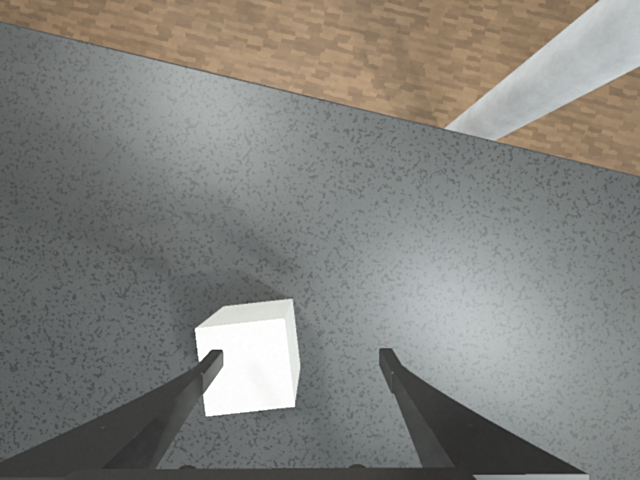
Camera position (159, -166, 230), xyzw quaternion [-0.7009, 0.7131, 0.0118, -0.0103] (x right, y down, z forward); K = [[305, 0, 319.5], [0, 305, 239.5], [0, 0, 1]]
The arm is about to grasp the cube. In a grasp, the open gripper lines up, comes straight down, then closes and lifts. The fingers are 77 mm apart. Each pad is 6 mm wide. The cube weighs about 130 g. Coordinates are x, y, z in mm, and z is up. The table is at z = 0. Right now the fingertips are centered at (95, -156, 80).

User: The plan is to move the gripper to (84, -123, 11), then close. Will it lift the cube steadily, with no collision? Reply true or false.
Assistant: true

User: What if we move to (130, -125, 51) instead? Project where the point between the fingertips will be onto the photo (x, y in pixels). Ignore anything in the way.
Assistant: (252, 280)

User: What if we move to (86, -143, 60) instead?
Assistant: (280, 359)

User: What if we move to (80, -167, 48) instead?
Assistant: (323, 361)

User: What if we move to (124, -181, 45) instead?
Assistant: (345, 286)
